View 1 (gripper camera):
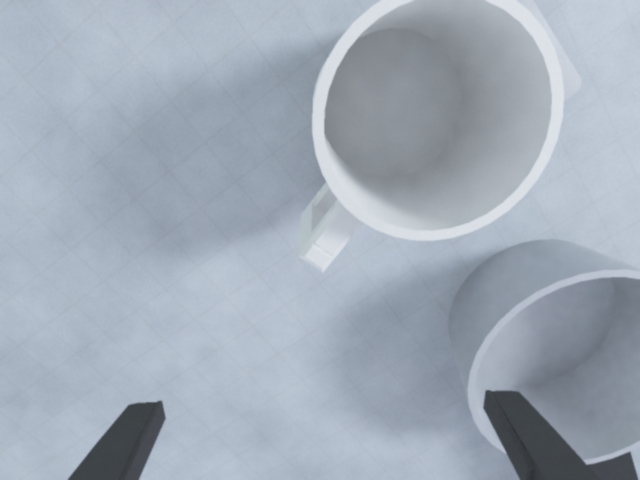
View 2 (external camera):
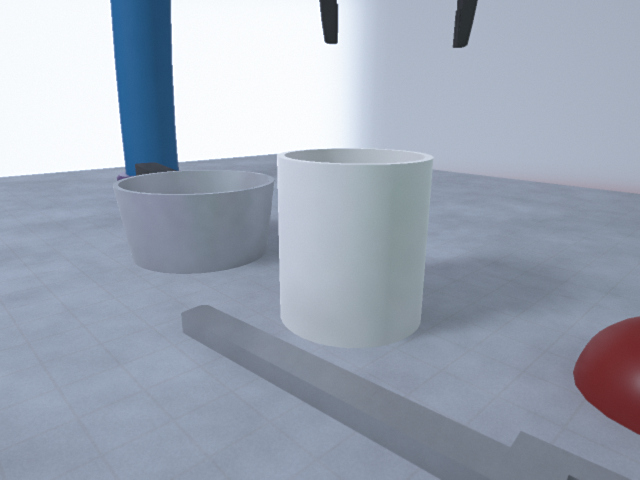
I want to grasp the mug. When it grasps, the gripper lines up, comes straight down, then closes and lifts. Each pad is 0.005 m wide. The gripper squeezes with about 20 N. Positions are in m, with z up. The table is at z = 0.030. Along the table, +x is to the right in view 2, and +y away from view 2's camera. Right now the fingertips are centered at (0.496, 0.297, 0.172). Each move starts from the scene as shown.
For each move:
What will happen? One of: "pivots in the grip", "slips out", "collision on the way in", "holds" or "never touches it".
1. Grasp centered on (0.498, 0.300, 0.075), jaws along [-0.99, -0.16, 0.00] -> slips out
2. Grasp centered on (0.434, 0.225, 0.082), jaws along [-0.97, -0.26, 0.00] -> holds
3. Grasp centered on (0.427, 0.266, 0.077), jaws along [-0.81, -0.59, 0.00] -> never touches it
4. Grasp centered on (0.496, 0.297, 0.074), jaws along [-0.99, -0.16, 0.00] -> slips out
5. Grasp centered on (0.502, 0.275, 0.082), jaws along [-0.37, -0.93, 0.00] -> holds
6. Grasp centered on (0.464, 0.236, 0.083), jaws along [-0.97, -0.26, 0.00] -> collision on the way in
